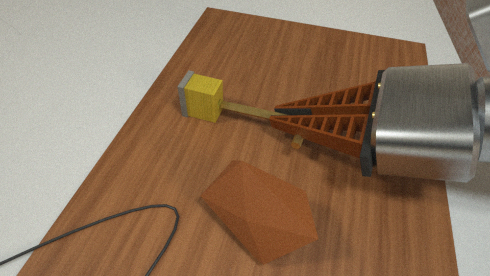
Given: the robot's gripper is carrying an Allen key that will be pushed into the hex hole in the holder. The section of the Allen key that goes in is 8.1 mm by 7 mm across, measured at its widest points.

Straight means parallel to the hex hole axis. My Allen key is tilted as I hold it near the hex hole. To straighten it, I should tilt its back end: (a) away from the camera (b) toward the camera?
a
